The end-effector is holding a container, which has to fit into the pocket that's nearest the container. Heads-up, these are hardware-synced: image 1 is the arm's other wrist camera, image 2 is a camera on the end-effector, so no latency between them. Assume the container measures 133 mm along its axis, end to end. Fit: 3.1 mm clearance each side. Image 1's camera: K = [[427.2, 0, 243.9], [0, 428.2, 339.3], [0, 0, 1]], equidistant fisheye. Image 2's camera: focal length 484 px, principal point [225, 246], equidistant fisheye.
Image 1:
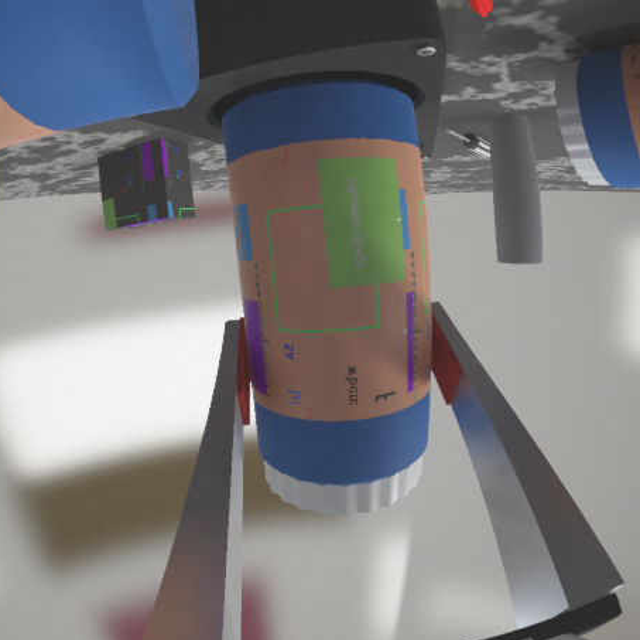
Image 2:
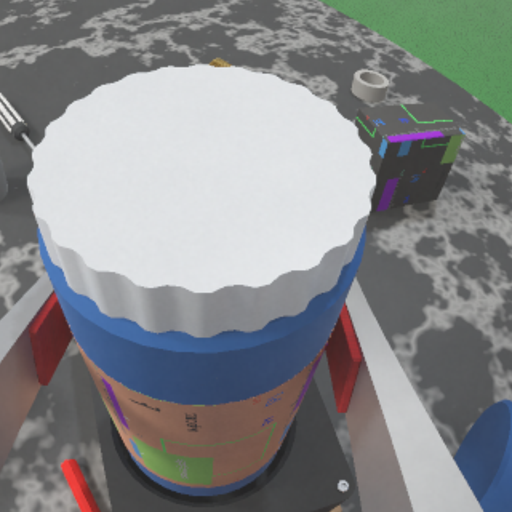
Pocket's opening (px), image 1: [316, 109]
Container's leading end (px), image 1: [316, 109]
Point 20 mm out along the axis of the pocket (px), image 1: [323, 164]
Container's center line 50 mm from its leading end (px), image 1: [332, 251]
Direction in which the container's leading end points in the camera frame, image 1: [-0.11, -0.97, -0.24]
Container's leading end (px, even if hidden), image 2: [203, 418]
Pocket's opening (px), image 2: [203, 416]
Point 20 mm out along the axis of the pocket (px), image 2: [203, 397]
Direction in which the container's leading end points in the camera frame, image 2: [-0.04, 0.65, 0.76]
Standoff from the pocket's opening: 0.2 mm
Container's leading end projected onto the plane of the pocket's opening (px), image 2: [203, 418]
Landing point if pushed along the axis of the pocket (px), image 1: [316, 108]
